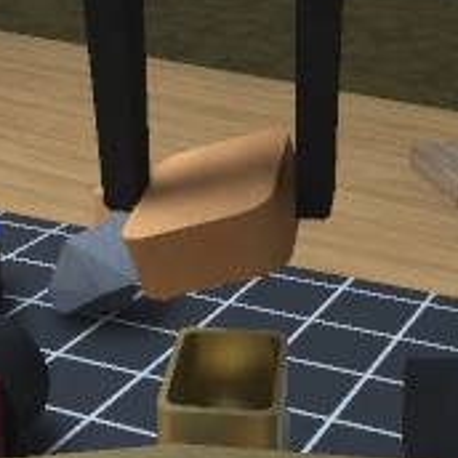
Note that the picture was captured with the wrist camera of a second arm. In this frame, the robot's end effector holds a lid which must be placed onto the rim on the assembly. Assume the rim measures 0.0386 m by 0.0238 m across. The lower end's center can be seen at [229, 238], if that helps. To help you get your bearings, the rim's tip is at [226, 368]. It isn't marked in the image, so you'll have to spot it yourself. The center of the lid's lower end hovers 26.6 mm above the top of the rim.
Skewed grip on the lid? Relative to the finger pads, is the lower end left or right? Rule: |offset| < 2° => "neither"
right
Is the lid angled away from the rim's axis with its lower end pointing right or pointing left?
right
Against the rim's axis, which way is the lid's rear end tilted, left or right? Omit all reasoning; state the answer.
left
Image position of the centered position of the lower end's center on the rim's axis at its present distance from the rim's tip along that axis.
[228, 247]
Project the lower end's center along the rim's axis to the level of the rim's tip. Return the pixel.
[227, 358]
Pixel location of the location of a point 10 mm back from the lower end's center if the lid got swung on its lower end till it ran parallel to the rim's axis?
[230, 190]
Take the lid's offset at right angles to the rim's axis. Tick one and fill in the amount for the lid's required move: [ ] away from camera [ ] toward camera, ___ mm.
Toward camera, 5 mm
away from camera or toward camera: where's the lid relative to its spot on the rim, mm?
away from camera, 5 mm
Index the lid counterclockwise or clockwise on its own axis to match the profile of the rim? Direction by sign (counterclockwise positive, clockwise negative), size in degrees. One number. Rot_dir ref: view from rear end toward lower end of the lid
3.0
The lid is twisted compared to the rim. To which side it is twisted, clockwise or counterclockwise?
Clockwise
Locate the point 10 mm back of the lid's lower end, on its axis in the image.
[213, 193]
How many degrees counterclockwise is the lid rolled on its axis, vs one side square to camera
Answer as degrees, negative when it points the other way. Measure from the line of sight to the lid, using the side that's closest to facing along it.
-15.3
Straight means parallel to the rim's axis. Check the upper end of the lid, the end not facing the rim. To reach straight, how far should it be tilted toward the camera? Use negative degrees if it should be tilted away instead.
-1.6°
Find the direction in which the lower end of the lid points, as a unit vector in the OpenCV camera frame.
[0.31, 0.86, 0.41]
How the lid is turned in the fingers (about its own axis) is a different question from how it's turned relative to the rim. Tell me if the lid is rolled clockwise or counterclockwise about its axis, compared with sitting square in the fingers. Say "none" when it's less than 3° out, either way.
none
